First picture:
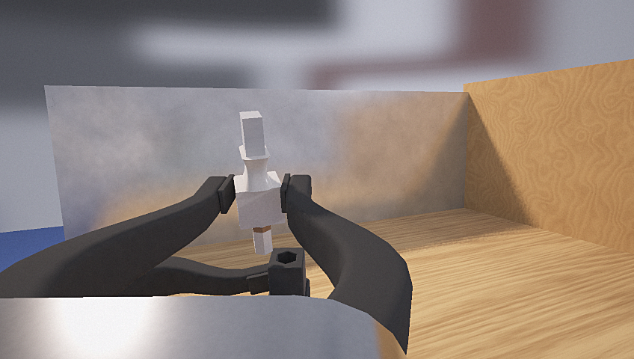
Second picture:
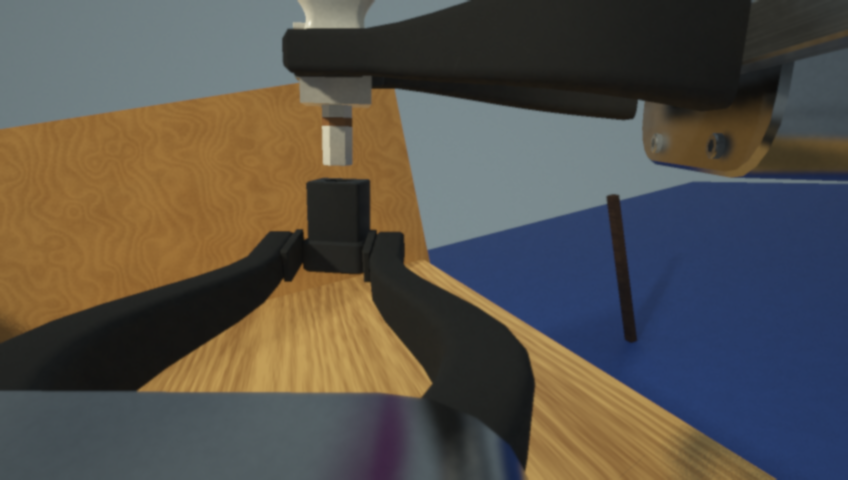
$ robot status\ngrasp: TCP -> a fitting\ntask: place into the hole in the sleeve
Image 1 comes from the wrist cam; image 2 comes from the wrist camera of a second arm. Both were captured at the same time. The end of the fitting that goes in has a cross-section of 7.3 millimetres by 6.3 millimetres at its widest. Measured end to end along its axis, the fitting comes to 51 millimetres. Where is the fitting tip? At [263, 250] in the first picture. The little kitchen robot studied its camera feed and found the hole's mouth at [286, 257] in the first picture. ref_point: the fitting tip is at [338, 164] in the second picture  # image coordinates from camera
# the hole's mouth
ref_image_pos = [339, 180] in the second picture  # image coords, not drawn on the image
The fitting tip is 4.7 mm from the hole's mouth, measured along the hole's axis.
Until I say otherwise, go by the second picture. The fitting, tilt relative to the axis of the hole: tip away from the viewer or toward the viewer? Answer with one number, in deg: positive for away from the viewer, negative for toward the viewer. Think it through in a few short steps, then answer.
Tip at [338, 164]
30 mm back along its center line: [335, 37]
If it were straight, that would be at [335, 37]
The difference has a component of 0.0 px away from the viewer
At about 0.8 px/mm, that's 0.0 / 0.8 = 0.0 mm
Its back end leans asin(0.0 / 30) = 0° that way
=> 0

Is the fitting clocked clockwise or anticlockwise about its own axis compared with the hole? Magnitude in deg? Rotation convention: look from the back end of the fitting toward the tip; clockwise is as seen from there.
Anticlockwise, 17°

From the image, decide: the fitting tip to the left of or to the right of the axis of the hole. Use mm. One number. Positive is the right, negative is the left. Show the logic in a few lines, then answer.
Tip at [338, 164], hole at [339, 180]
Gap along the axis ≈ 4.7 mm
Pushed straight in, it lands at [338, 183]
Its miss has a component of 1.2 px to the left
Scale that way ≈ 3.89 px/mm
Offset = 1.2 / 3.89 = 0.3 mm
=> -0.3

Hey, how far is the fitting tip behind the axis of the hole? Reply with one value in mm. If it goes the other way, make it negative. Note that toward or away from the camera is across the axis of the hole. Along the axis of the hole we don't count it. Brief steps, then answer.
The second picture: tip at [338, 164], hole at [339, 180]
The first picture: tip at [263, 250], hole at [286, 257]
Let g be the gap along the axis, d the offset away from the second picture's camera, and s the offset to the right in the second picture
s ≈ -0.3 mm
In the second picture it looks 3.9 mm out along the axis: 1.0 g + 0.1 d = 3.9
In the first picture it looks -8.4 mm across the axis (right is positive): 0.99 d + 0.17 s = -8.4
Solving: g = 4.7 mm, d = -8.4 mm
=> -8.4
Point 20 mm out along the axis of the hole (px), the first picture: [283, 210]
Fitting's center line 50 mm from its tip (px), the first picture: [250, 118]
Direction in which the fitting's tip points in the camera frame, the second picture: [-0.02, 0.98, 0.21]
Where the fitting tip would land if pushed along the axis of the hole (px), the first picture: [264, 260]
